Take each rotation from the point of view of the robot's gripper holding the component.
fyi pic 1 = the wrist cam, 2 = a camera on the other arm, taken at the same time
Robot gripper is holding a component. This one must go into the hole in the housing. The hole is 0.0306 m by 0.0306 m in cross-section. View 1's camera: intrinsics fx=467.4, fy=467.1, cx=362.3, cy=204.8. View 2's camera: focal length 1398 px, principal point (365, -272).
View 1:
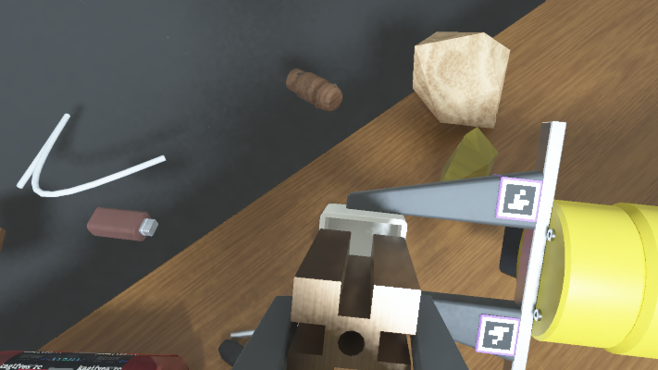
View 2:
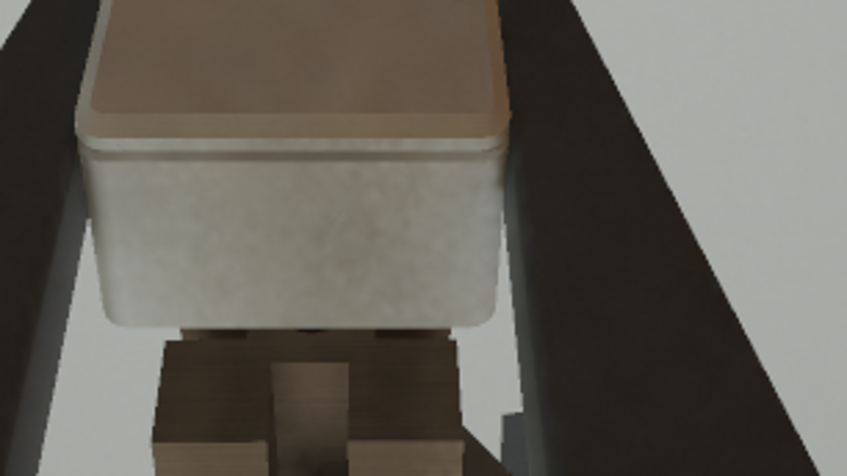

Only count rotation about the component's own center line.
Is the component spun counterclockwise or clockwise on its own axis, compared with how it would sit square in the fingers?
Clockwise
